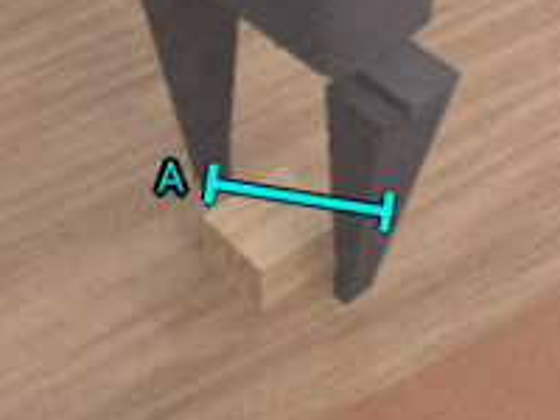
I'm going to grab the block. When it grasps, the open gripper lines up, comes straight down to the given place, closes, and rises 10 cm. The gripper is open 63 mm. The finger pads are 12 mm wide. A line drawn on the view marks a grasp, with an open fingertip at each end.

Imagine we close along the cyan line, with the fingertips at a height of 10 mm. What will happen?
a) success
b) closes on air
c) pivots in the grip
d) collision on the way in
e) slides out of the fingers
e
